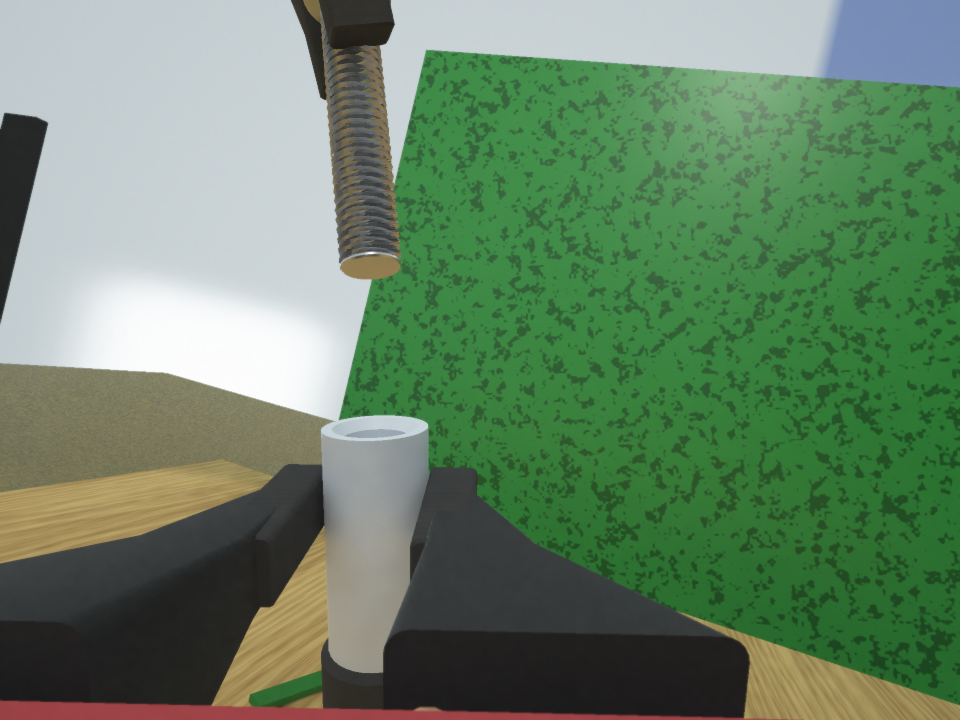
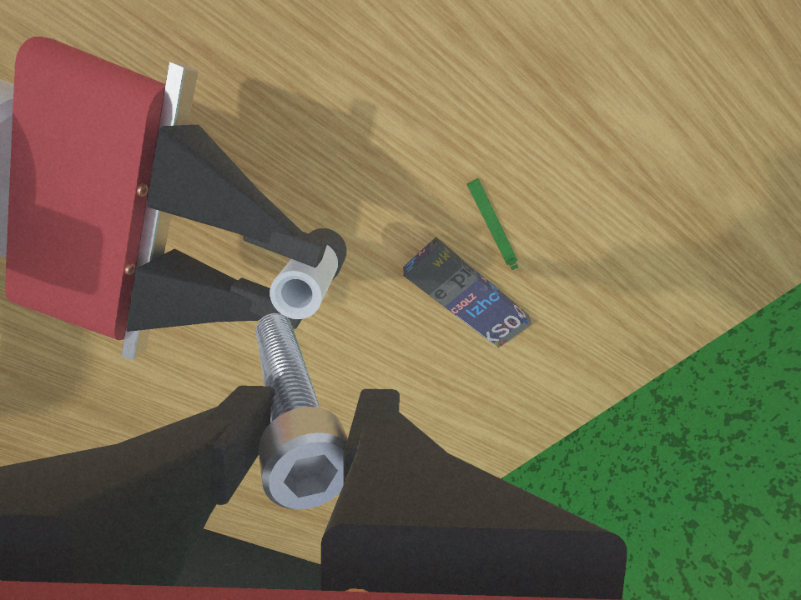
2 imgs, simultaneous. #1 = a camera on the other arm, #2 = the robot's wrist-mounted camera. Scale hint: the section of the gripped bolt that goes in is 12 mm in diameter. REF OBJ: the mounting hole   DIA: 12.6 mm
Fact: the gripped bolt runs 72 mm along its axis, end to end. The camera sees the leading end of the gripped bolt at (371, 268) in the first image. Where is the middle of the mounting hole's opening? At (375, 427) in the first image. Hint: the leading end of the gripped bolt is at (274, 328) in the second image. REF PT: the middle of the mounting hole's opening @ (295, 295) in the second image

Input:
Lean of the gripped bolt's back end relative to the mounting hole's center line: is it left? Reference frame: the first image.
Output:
yes
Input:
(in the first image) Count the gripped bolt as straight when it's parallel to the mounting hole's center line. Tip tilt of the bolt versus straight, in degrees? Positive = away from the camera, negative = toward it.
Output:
-21°
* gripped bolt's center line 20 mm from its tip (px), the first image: (363, 173)
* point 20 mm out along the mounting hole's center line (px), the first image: (373, 324)
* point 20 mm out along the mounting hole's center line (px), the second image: (282, 316)
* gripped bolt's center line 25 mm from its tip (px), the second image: (282, 363)
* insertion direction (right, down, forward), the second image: [0.02, -0.37, 0.93]
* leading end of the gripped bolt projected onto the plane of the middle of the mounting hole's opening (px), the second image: (295, 295)
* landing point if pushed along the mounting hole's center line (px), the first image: (375, 427)
